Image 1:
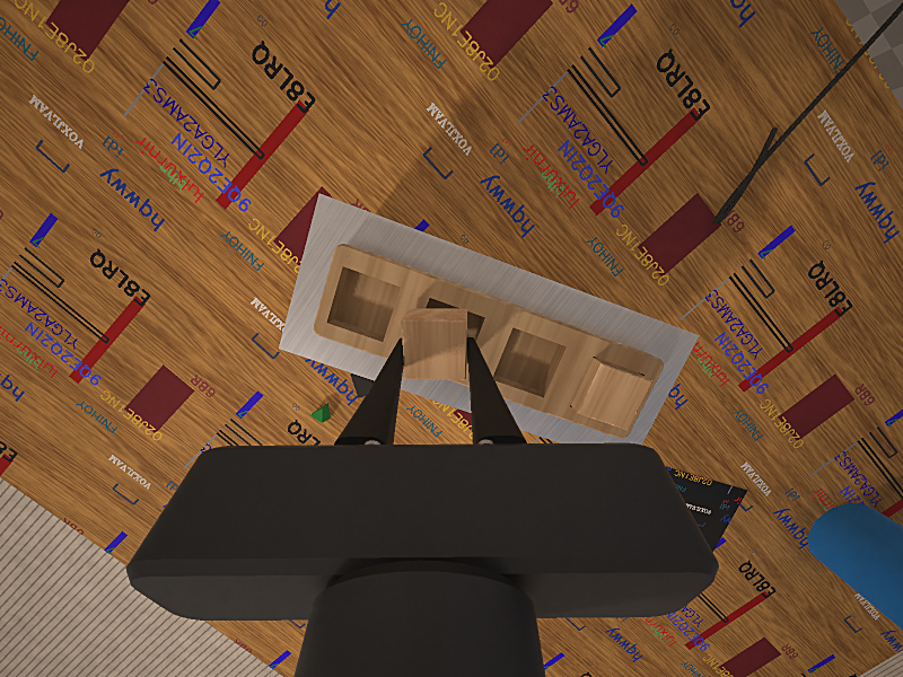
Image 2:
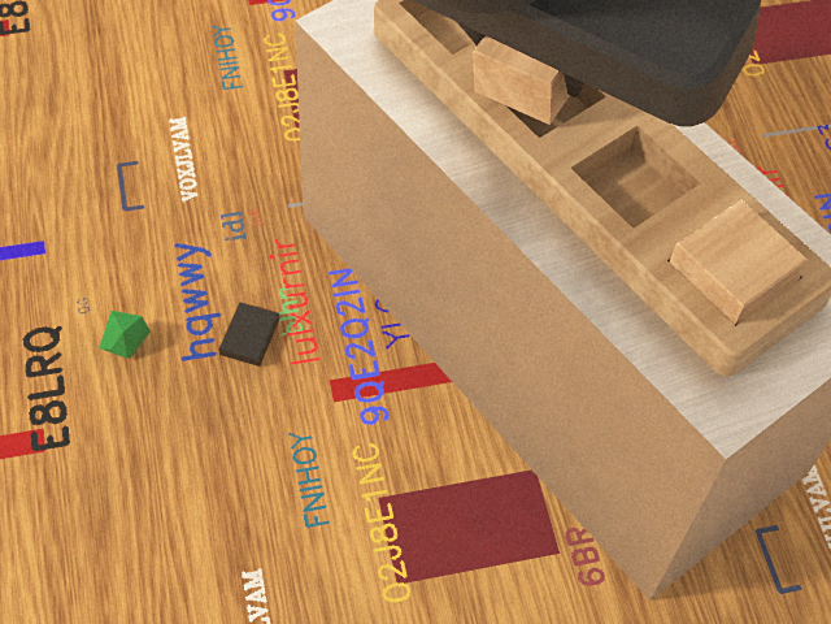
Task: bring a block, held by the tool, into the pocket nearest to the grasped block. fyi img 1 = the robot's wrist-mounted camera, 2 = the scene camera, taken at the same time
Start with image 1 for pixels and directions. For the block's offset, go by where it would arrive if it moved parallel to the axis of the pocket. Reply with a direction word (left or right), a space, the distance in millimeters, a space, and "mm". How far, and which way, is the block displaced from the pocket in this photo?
left 4.4 mm
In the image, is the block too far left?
Yes
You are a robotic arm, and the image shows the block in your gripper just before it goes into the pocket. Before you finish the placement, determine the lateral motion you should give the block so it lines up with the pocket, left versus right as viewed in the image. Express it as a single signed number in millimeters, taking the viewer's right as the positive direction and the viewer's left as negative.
+4.4 mm
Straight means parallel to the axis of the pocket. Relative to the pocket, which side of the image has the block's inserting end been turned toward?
Right
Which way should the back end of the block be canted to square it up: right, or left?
It should be canted right.
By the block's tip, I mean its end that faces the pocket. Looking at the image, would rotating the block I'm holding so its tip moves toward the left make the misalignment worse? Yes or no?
No
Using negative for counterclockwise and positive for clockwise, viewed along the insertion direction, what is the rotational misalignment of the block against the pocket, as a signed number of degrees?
-20°
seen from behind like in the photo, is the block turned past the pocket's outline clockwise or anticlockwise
anticlockwise
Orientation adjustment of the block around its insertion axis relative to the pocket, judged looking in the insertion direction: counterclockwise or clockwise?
clockwise
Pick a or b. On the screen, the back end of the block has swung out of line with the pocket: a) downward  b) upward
a
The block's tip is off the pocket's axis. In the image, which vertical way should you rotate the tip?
Down
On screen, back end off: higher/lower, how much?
Lower, 6°
